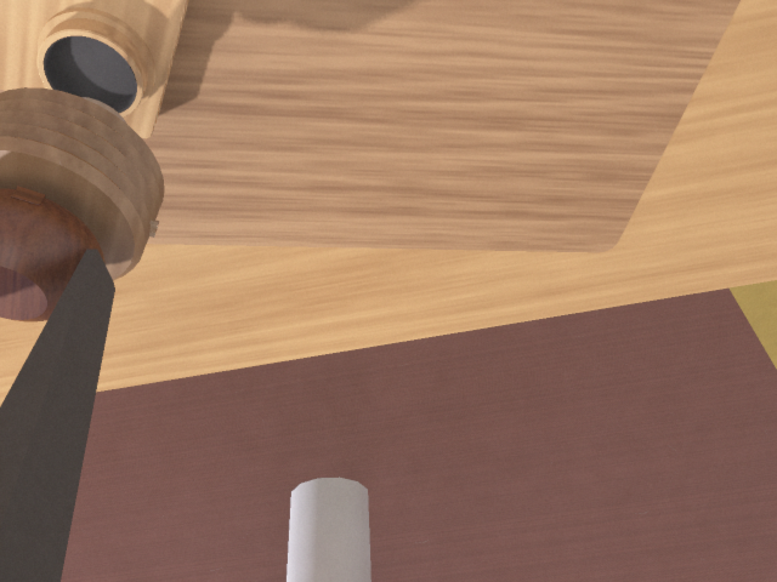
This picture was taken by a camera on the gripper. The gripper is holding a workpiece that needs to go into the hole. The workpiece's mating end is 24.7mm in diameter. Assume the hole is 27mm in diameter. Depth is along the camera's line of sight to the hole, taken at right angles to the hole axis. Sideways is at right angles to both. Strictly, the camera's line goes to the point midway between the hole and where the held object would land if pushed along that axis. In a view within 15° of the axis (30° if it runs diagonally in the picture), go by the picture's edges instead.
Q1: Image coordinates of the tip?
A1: (93, 130)
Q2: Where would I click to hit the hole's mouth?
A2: (91, 78)
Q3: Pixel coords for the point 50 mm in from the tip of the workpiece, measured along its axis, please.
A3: (30, 240)
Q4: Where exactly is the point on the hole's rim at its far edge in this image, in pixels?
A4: (77, 107)
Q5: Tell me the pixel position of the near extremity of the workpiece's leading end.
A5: (106, 104)
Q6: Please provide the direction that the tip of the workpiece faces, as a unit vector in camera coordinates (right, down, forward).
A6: [0.00, -0.75, 0.67]
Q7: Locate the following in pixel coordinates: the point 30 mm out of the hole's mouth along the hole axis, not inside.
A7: (64, 130)
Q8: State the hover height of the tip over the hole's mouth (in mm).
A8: 18.7 mm
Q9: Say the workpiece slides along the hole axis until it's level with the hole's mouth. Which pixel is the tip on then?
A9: (107, 98)
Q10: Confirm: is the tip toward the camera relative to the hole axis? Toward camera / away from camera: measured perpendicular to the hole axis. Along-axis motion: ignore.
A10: No
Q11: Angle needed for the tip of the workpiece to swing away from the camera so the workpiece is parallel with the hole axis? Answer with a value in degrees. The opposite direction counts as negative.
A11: +2
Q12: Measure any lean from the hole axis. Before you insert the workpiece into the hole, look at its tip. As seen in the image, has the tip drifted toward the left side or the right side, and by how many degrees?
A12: The right side, 3 degrees
